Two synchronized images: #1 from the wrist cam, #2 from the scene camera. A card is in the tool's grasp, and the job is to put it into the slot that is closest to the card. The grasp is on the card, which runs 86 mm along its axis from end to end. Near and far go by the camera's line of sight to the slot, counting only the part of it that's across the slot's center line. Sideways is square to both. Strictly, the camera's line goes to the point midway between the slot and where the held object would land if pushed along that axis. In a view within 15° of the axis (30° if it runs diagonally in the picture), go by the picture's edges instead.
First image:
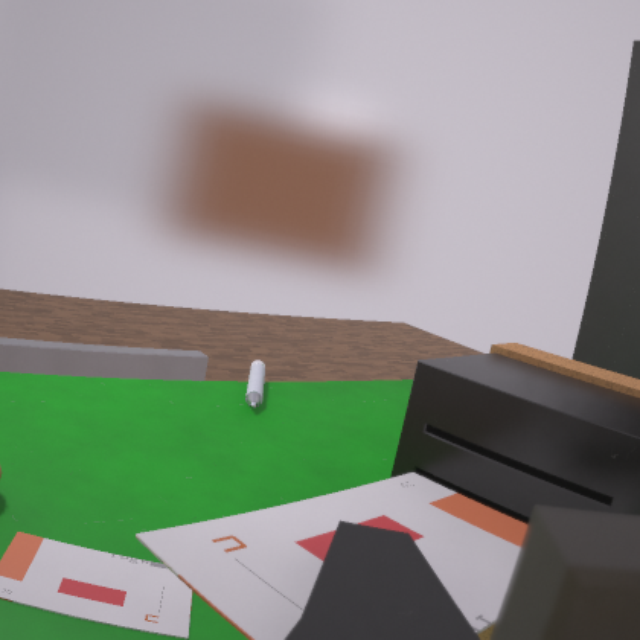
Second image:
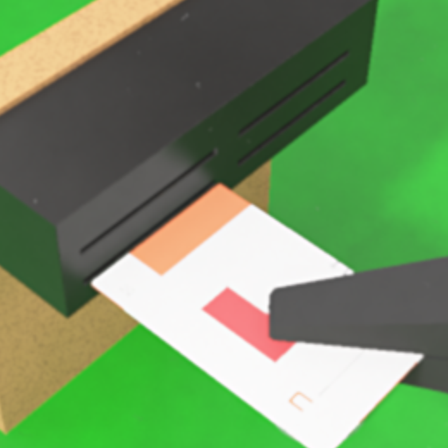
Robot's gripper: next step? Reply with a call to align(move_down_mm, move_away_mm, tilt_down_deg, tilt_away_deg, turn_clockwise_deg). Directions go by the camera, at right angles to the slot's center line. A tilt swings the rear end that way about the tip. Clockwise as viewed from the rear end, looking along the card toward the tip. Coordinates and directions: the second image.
align(0.2, -0.2, 0, 0, 0)
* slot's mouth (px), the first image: (498, 509)
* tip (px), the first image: (496, 512)
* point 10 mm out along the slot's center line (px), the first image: (478, 519)
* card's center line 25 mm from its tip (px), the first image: (440, 536)
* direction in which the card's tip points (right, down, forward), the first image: [0.64, 0.14, 0.75]
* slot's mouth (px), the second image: (153, 229)
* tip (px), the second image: (158, 232)
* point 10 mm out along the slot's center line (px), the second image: (177, 246)
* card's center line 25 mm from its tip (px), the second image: (220, 275)
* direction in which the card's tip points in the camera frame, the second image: [-0.77, -0.50, 0.39]
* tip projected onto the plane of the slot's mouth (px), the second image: (153, 229)
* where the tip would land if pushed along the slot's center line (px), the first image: (499, 510)

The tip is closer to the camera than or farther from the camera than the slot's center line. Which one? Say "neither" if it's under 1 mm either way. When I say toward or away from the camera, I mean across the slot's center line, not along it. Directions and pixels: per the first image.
neither
